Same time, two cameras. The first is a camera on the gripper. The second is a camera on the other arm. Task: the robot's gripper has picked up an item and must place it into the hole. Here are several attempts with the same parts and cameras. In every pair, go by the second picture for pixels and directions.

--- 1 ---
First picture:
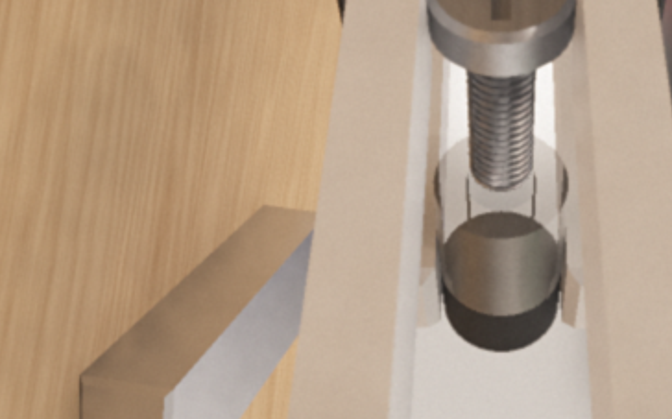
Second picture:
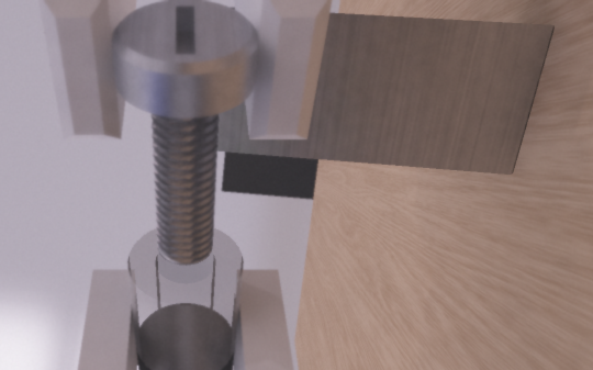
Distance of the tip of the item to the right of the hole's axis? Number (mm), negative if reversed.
0.0
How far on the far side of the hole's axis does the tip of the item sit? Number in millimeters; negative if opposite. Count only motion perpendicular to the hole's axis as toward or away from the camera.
0.0
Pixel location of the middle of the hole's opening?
(185, 261)

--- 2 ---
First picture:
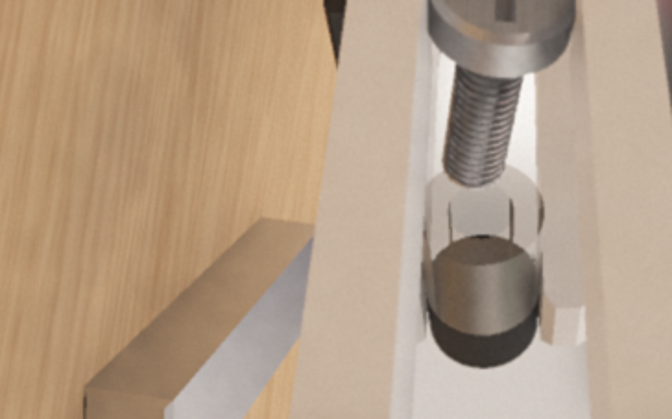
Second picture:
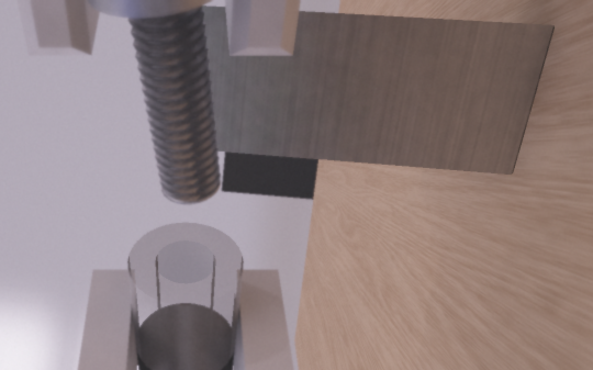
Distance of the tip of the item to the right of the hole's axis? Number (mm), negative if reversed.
0.8
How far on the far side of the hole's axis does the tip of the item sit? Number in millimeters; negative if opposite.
1.5
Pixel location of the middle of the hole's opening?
(185, 261)

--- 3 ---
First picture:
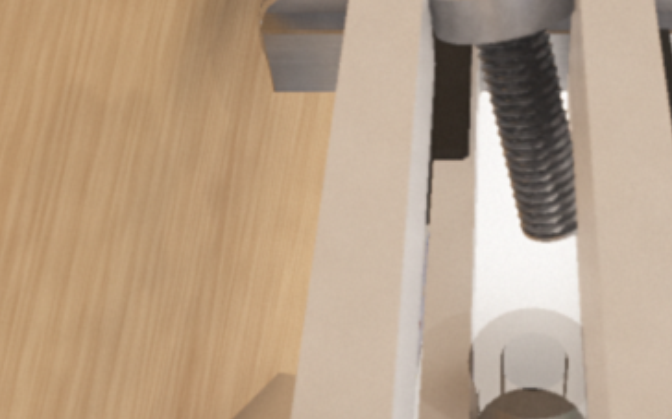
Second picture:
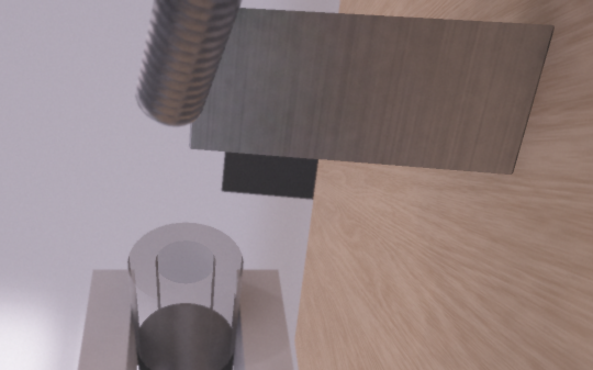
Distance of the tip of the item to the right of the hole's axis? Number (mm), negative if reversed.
-1.8
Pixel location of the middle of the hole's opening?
(185, 261)

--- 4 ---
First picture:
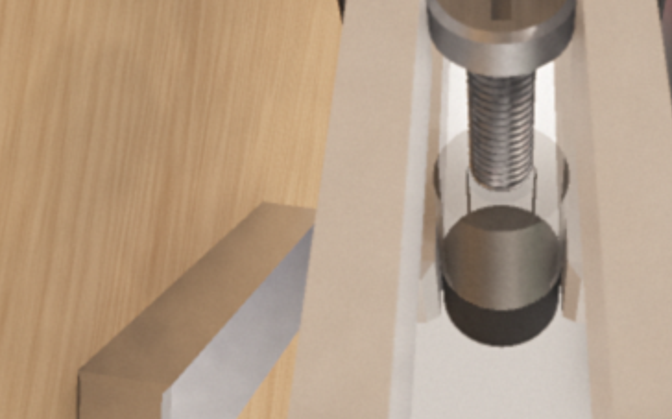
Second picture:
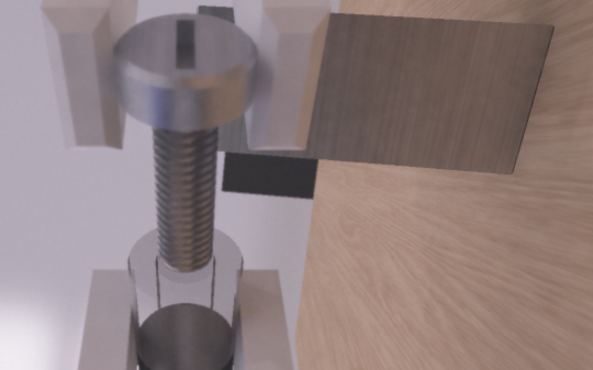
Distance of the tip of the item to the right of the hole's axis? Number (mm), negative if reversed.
0.0
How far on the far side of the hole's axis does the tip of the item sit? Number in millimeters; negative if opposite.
0.0
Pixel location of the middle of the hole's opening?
(185, 261)

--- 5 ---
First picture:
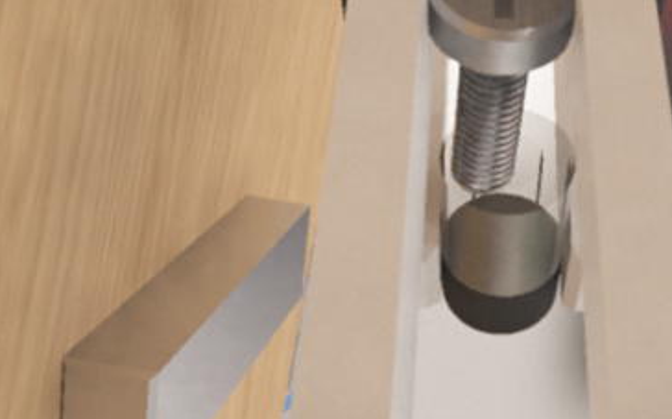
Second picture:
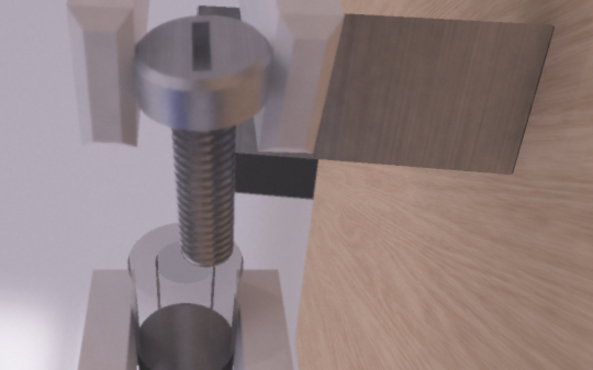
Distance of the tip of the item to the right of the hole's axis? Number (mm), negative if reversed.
3.1
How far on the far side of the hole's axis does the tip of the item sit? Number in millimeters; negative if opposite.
2.3
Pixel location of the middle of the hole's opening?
(185, 261)
